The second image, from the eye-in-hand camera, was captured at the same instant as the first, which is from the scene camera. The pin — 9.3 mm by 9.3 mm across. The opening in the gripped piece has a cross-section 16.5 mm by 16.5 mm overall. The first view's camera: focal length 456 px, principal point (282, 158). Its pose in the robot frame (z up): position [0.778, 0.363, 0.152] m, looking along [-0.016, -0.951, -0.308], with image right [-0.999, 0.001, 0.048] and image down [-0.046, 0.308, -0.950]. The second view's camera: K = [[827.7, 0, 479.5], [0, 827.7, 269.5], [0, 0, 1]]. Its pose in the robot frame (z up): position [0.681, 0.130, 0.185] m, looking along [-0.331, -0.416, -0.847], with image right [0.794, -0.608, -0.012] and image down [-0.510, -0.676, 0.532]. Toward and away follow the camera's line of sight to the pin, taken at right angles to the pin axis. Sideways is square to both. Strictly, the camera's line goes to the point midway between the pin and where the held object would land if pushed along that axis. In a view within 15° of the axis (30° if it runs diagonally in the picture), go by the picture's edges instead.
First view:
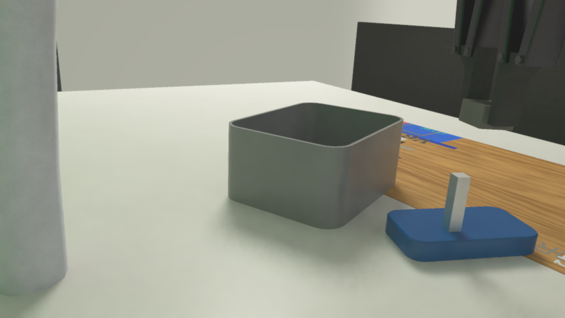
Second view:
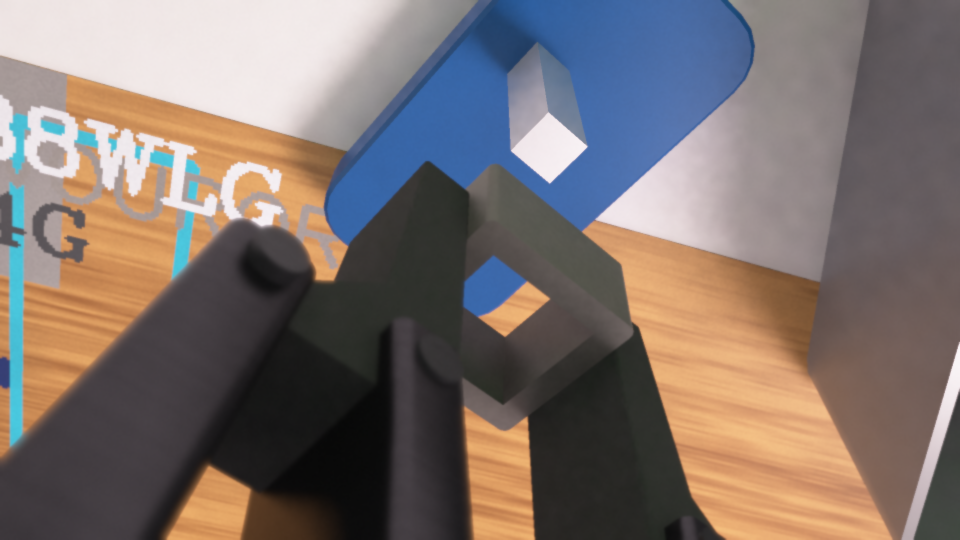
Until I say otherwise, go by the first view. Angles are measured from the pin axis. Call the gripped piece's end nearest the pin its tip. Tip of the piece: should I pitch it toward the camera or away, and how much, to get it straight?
Away, 2°
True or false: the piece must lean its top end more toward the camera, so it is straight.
True
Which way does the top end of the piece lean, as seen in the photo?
Right
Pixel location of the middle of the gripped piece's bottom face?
(484, 125)
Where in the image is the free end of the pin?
(460, 175)
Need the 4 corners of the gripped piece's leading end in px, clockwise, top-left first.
(457, 119), (489, 121), (513, 130), (479, 129)
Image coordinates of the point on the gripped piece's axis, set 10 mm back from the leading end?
(488, 109)
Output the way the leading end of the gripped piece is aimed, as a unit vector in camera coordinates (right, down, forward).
[-0.10, 0.95, 0.30]
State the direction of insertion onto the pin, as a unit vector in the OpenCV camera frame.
[-0.05, 0.95, 0.31]
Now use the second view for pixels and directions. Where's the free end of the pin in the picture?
(549, 148)
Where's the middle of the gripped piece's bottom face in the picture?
(501, 270)
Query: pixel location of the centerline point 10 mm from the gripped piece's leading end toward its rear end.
(499, 314)
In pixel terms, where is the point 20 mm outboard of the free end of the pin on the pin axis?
(556, 202)
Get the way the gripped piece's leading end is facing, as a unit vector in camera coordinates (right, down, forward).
[0.04, -0.56, 0.83]
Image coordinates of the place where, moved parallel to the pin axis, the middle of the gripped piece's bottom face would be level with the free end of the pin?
(499, 161)
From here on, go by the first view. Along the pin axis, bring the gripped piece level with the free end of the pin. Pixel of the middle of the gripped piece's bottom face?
(474, 177)
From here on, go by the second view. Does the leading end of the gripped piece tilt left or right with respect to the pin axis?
right
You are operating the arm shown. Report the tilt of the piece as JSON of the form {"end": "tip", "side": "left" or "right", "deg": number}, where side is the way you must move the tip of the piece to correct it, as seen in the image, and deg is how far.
{"end": "tip", "side": "left", "deg": 2}
